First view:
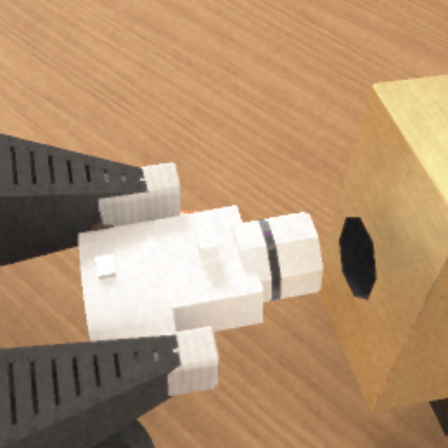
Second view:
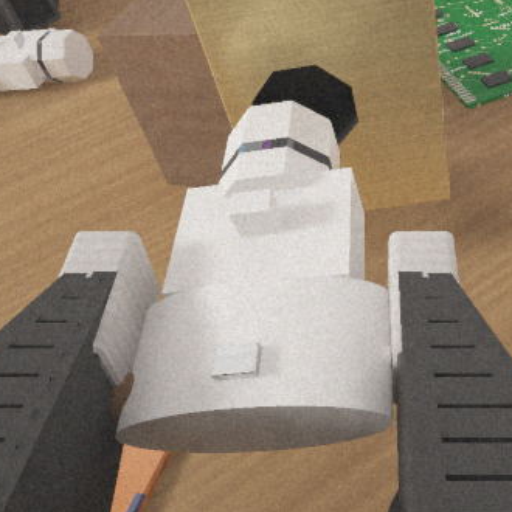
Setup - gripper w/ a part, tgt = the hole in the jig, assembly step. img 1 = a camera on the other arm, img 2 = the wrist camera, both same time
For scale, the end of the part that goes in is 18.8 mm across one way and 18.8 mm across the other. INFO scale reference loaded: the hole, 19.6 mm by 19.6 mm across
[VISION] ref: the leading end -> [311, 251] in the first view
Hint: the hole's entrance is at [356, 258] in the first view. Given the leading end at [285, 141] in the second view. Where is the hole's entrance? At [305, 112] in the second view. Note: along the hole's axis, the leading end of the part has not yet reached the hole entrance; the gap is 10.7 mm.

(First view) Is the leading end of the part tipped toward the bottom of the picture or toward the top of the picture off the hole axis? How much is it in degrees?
Up, 2 degrees
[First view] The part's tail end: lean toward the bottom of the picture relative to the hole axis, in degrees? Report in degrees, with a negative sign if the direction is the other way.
2
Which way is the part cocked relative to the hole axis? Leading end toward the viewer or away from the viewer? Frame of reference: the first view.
Toward
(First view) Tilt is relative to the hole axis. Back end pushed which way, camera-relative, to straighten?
Toward the camera.
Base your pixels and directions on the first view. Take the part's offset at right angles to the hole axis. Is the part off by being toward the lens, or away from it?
Away from the lens, 0.9 mm.
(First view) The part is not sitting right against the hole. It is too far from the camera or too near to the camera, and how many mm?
Too far from the camera, by 0.9 mm.
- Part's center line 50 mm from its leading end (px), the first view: [105, 288]
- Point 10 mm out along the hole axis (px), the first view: [317, 264]
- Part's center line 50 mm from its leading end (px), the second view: [254, 397]
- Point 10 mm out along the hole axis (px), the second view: [303, 142]
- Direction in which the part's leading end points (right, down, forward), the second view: [0.00, -0.77, 0.64]
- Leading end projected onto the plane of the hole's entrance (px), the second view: [289, 109]
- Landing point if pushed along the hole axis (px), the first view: [353, 244]
